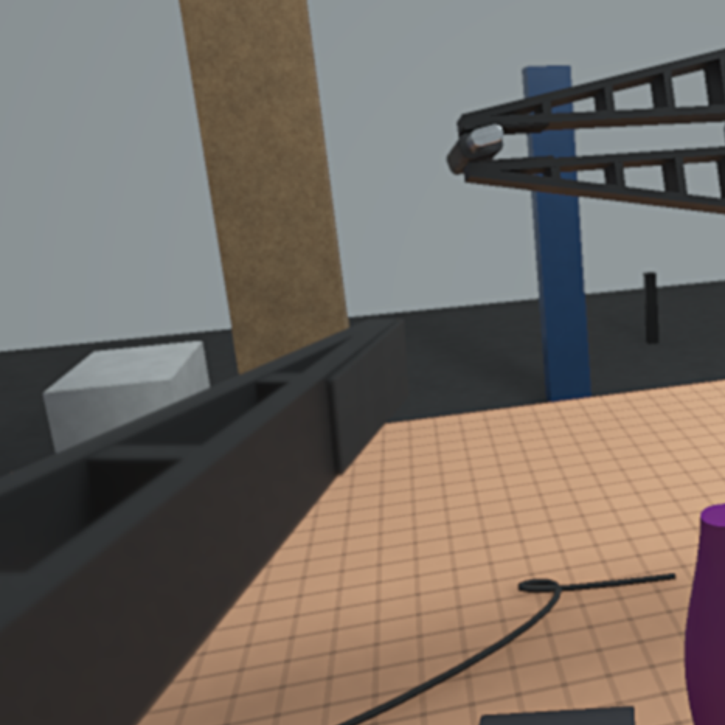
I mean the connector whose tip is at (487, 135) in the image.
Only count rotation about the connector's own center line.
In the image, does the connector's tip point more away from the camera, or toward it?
toward
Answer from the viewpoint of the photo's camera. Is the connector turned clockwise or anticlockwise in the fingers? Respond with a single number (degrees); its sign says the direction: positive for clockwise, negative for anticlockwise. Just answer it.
-13
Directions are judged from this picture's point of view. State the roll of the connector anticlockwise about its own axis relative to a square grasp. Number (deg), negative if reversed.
13
